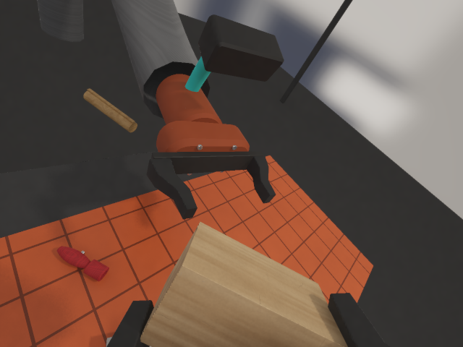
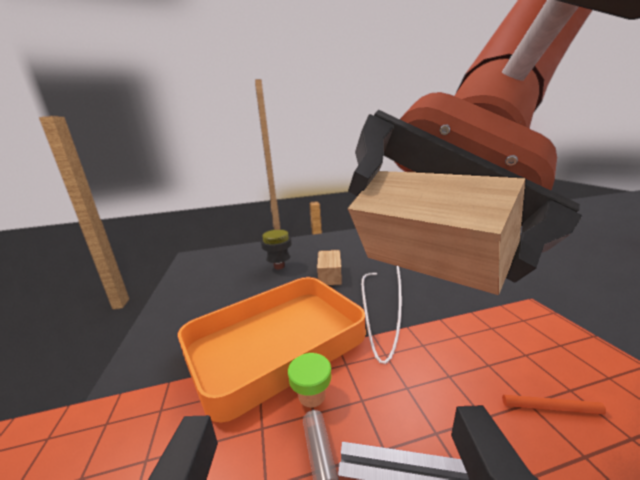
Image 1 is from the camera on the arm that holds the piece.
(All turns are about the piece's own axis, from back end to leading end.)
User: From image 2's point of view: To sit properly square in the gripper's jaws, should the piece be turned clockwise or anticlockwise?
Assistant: Clockwise
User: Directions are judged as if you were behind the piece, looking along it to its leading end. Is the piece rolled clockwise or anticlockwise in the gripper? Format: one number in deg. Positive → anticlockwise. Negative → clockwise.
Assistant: -32
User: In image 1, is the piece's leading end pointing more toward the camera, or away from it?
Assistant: Away
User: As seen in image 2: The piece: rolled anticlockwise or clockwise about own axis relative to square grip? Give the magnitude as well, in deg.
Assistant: Anticlockwise, 32°
